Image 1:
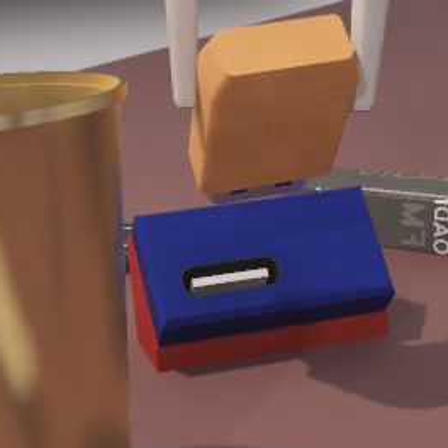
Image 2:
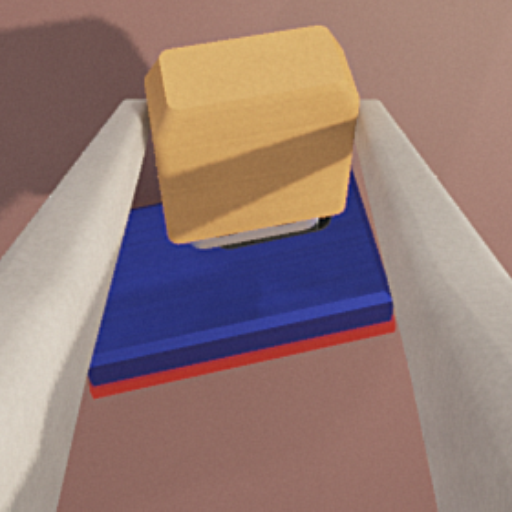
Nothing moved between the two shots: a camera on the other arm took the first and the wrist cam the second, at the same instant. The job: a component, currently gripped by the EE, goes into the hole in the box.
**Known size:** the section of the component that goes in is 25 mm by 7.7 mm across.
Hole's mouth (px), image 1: (231, 275)
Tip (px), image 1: (255, 184)
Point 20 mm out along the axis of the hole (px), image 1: (244, 234)
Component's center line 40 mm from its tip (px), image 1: (278, 70)
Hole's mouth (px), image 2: (271, 222)
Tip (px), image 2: (251, 221)
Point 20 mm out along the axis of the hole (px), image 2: (267, 171)
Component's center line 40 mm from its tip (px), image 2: (251, 95)
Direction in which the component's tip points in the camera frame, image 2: [0.00, 0.65, 0.76]
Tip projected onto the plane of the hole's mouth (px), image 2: (258, 275)
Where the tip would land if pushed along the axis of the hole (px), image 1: (240, 234)
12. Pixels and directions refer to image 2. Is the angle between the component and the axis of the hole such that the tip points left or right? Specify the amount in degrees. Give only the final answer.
Left, 3.0°
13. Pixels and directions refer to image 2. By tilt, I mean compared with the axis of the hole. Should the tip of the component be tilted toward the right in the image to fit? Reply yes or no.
yes
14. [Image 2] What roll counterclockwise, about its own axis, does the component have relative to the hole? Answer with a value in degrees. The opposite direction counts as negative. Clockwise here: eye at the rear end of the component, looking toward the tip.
0.3
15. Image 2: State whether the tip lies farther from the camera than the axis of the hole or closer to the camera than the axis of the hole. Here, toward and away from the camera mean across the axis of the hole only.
Closer
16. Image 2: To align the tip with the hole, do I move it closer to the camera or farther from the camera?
Farther
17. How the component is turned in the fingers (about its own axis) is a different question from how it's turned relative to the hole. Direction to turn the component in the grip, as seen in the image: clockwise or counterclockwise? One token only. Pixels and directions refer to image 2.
clockwise
